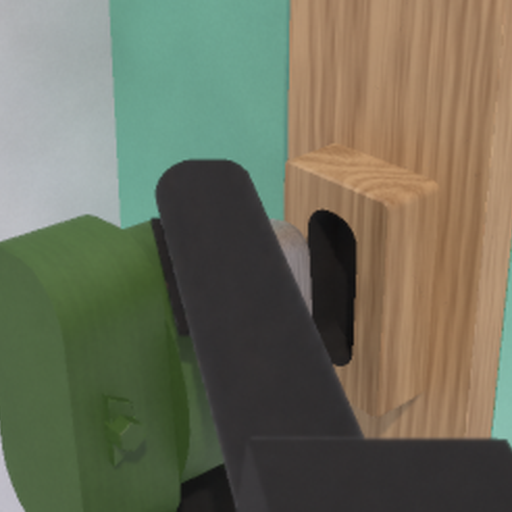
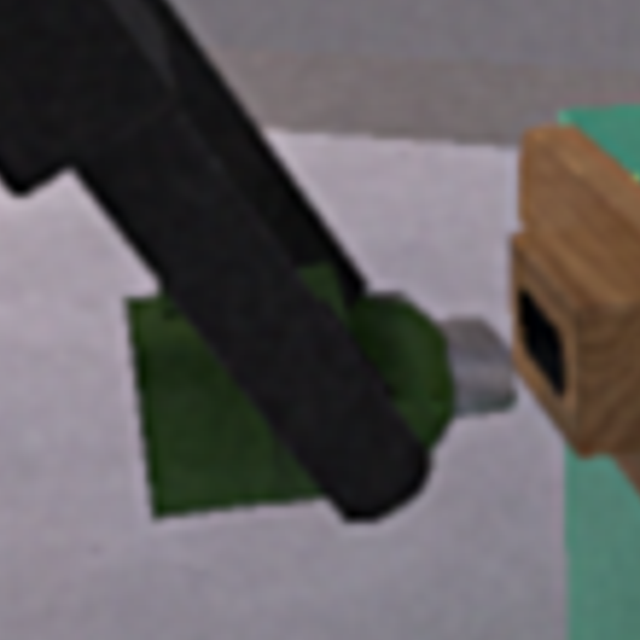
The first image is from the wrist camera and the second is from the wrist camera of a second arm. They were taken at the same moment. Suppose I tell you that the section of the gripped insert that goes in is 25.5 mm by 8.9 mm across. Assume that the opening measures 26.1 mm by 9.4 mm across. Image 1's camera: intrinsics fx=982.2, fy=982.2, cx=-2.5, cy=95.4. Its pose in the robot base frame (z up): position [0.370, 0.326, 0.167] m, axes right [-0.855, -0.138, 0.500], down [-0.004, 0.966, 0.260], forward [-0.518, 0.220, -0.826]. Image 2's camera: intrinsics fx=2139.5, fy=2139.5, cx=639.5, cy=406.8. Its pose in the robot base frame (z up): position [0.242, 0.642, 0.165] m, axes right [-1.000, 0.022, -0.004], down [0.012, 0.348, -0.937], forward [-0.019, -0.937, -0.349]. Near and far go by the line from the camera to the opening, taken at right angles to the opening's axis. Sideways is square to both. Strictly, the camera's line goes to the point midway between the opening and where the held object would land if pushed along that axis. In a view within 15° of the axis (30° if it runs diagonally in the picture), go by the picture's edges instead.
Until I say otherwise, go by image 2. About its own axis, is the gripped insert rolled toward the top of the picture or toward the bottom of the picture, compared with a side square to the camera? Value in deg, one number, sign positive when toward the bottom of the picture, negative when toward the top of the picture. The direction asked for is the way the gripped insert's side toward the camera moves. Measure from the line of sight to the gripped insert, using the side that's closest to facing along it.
13
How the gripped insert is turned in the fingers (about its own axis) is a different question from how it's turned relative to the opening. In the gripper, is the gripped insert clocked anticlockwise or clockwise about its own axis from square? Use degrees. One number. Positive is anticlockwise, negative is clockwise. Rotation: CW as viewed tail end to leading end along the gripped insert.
15
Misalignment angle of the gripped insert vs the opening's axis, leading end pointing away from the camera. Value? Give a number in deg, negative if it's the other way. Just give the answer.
-2
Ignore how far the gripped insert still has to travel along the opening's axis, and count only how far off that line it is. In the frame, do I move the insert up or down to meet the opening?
up
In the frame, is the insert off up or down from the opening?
down
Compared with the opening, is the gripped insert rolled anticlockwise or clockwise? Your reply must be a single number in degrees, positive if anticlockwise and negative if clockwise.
7
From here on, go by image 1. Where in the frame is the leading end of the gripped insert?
(291, 297)
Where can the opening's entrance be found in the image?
(330, 289)
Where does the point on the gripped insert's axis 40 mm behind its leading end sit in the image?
(65, 388)
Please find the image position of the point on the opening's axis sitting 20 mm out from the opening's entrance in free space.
(230, 336)
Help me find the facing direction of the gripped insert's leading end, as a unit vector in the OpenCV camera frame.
[0.88, -0.22, 0.43]
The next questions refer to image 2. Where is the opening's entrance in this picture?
(541, 341)
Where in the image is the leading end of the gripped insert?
(497, 361)
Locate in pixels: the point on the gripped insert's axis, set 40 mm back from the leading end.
(181, 399)
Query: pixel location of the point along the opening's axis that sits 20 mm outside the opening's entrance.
(388, 356)
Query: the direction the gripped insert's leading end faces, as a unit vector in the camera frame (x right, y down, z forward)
[0.97, -0.12, 0.23]
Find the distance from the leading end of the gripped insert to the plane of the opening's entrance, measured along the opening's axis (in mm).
5.9 mm
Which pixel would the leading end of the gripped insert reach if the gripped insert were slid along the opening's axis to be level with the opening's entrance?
(542, 357)
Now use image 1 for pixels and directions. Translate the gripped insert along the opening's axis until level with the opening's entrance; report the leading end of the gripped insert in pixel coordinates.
(319, 284)
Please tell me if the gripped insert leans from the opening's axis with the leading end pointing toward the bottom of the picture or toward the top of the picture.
down
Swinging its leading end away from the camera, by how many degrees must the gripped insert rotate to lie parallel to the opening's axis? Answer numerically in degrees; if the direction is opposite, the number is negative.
0
